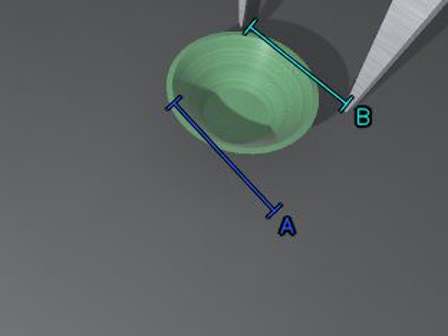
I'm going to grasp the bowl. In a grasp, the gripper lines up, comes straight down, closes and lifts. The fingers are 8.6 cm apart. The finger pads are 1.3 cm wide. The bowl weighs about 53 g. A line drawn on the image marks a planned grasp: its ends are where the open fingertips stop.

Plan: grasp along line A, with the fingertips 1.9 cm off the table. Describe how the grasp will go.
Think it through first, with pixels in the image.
Open fingertips: (173, 102) and (274, 210)
Way in: a finger hits the bowl at (167, 89).
Answer: A finger hits the bowl on the way in.
